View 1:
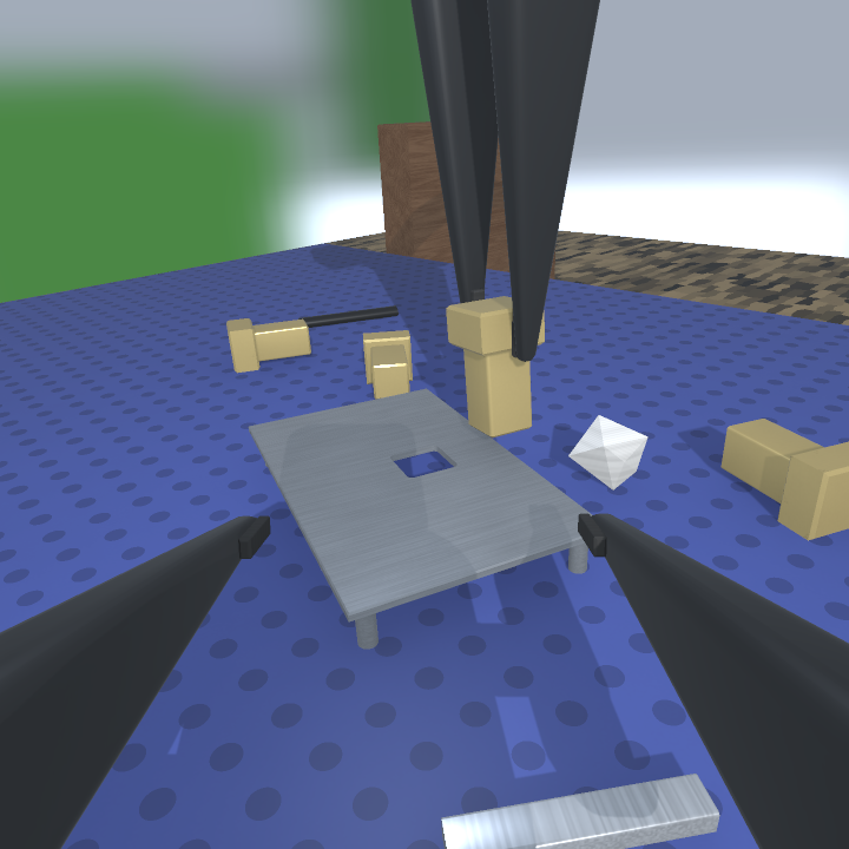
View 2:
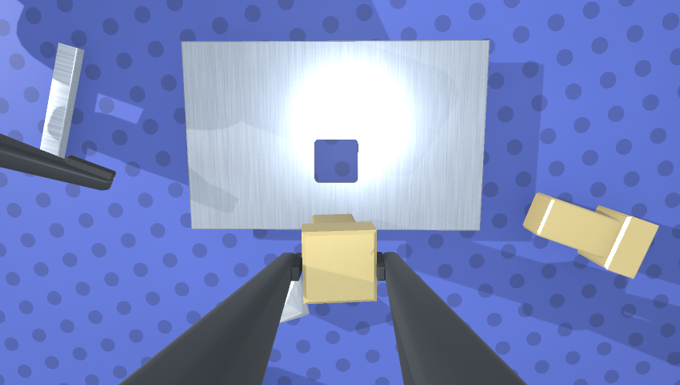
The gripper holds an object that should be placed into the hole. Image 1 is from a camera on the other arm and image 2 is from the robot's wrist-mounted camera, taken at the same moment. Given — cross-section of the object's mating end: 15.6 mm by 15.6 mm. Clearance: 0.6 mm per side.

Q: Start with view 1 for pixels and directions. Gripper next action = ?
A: Swing the object's back end 3° to the right and 5° toward the viewer, pivoting on its tip. Shift the object 24.9 mm to the left and 11.1 mm toward the viewer. Then push it straight in.
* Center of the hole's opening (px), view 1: [423, 460]
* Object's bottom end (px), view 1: [500, 427]
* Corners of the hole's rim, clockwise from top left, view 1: [388, 456], [435, 444], [459, 465], [409, 478]
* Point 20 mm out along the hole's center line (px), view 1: [420, 402]
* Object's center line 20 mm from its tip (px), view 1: [496, 367]
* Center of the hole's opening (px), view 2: [336, 161]
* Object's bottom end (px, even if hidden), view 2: [332, 234]
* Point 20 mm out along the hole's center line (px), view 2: [334, 166]
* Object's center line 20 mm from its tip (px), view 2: [335, 248]
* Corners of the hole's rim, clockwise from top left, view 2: [314, 139], [358, 139], [358, 182], [314, 182]
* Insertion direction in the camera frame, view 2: [0.02, -0.16, 0.99]
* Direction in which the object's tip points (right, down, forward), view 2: [-0.07, -0.16, 0.99]
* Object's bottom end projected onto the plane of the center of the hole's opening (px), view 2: [333, 230]
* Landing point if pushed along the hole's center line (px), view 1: [500, 443]

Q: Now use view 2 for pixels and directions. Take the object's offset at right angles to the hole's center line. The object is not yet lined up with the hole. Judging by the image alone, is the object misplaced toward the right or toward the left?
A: Toward the left

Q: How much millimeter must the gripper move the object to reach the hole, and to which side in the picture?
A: 1.3 mm to the right

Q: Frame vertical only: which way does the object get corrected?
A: Toward the top
